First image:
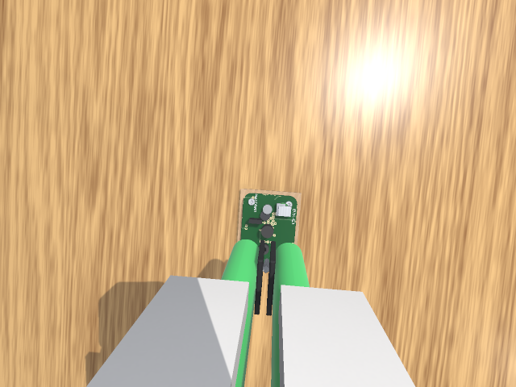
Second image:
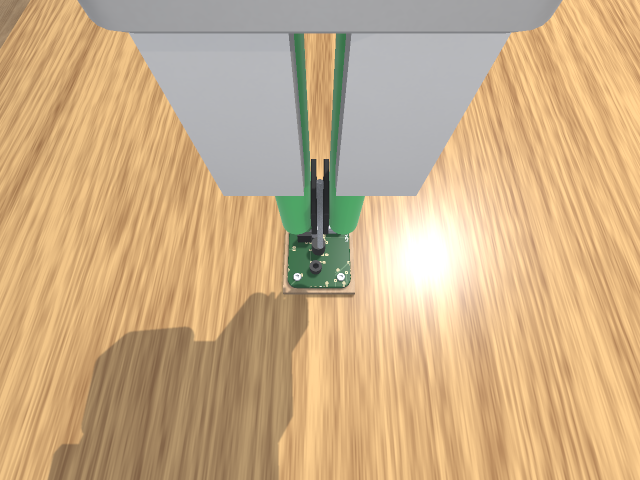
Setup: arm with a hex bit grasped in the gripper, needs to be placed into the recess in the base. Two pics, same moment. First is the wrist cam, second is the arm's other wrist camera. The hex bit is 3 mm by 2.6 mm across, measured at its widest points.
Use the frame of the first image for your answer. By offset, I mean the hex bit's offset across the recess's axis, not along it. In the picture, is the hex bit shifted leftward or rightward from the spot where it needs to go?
It's shifted rightward.

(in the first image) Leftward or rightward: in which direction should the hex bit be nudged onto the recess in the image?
Leftward

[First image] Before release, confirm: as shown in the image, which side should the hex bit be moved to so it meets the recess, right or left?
Left

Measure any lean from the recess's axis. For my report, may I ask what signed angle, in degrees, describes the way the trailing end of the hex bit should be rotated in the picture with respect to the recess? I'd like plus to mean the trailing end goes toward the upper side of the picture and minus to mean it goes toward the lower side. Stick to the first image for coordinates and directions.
-12°

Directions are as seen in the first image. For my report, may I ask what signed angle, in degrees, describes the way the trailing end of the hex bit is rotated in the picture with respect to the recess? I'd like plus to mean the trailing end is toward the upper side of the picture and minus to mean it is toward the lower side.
+12°
